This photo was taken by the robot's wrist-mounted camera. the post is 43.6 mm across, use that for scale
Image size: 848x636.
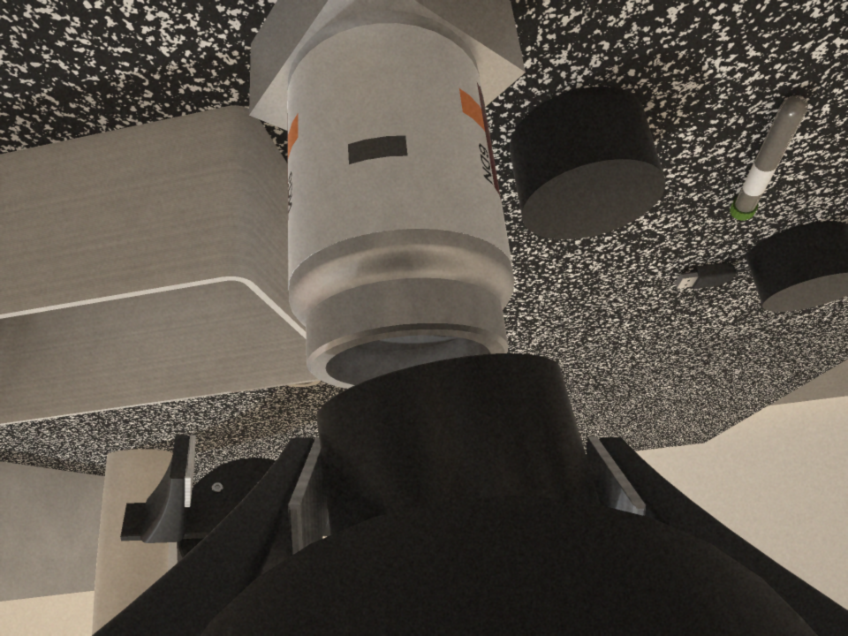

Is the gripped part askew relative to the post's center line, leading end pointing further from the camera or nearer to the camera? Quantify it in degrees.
0°
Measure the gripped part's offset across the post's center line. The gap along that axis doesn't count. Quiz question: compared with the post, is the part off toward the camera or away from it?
Toward it
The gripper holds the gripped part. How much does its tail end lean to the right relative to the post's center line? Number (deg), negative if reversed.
+5
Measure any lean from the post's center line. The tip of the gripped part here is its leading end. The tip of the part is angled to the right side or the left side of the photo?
It is angled to the left side.
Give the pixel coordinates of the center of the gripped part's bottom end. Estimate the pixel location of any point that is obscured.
(439, 397)
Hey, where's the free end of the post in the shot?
(408, 364)
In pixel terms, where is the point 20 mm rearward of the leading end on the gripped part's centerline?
(459, 497)
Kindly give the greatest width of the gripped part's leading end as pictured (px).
248 px
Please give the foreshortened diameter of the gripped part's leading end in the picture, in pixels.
61 px
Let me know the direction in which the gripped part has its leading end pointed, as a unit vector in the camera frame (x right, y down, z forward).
[-0.18, -0.91, 0.37]
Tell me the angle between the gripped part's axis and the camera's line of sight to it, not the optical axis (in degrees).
76°
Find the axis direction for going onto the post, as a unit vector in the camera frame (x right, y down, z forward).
[-0.09, -0.92, 0.37]
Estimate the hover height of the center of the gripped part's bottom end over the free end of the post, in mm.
9 mm
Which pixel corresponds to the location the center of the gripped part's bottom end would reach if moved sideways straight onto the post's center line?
(412, 405)
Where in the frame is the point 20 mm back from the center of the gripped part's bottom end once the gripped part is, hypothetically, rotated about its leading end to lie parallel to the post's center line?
(450, 499)
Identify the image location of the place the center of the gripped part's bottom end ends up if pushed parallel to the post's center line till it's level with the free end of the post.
(434, 355)
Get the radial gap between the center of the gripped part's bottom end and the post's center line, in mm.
7 mm
